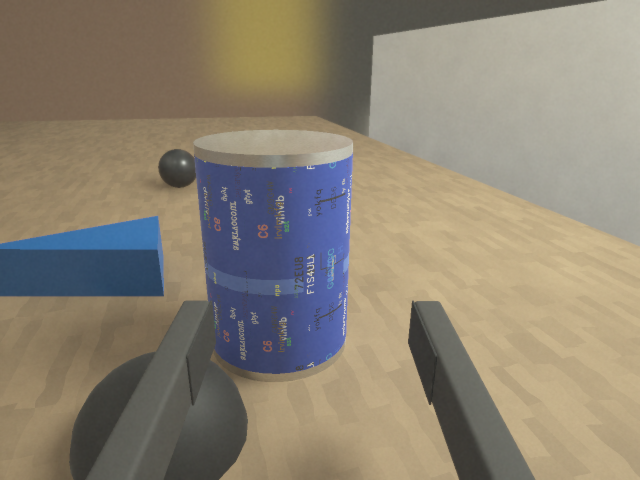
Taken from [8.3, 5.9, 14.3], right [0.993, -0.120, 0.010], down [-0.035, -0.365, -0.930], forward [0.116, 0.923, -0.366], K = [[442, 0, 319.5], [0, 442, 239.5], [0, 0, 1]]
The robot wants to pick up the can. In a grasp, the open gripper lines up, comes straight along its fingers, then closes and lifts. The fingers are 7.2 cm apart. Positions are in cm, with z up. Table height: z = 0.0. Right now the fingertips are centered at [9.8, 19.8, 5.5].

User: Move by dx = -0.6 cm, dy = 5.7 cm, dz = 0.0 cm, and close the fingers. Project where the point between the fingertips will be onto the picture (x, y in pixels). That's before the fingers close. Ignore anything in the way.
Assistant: [288, 259]

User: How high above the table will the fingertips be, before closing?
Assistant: 5.5 cm

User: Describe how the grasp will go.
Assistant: A finger hits the can on the way in.

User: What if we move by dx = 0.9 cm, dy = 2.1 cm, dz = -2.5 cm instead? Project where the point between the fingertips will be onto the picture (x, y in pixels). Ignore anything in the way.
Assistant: [328, 345]

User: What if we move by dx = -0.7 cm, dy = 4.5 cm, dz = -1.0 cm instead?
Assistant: [287, 290]

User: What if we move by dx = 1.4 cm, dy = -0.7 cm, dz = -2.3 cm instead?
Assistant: [350, 382]

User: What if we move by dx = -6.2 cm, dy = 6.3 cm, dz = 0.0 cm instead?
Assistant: [170, 259]
